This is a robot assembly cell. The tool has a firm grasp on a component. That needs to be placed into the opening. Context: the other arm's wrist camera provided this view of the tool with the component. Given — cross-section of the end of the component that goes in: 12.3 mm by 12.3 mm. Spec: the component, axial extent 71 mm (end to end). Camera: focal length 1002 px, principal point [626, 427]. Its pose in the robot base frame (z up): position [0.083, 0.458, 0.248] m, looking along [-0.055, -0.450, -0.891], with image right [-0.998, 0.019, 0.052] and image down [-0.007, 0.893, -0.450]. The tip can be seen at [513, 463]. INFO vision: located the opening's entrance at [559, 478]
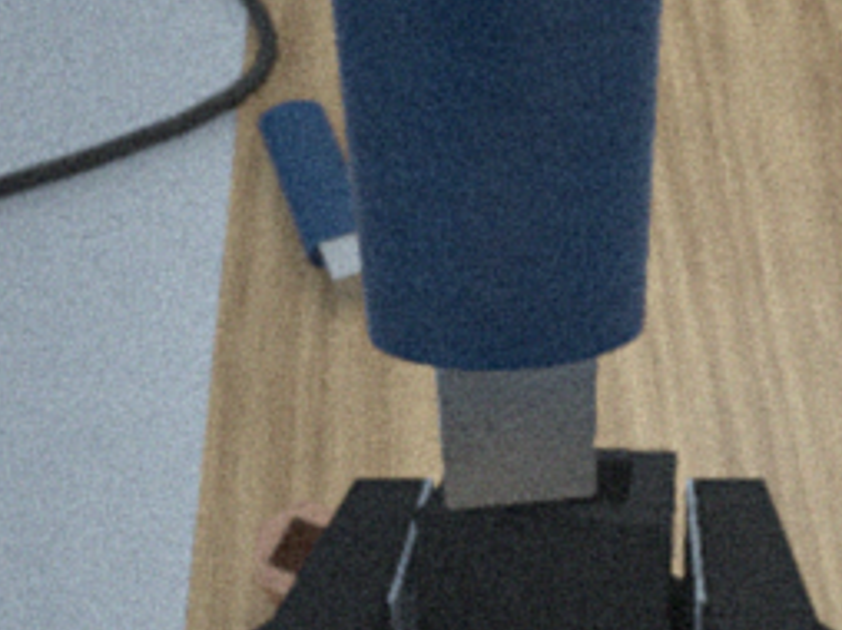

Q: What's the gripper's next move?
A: Tilt the component's rear end 17° farther from the camera, pivoting on its tip. Roll it 17° clockwise, as seen from its rear end. Move the component 4 mm right and 8 mm farther from the camera. Then slide it straight in.
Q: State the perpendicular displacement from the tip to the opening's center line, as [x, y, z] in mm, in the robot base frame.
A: [-4.0, -5.6, -6.1]
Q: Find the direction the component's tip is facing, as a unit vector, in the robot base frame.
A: [0.00, 0.51, -0.86]
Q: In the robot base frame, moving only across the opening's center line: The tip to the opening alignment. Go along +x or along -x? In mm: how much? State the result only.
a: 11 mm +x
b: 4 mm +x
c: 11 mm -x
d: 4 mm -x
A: d
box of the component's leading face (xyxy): [442, 423, 589, 509]
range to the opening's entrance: 9.8 cm
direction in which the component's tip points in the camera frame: [-0.04, 0.84, 0.53]
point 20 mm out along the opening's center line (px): [560, 272]
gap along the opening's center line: 4 mm
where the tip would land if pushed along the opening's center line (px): [513, 507]
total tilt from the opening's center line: 17°
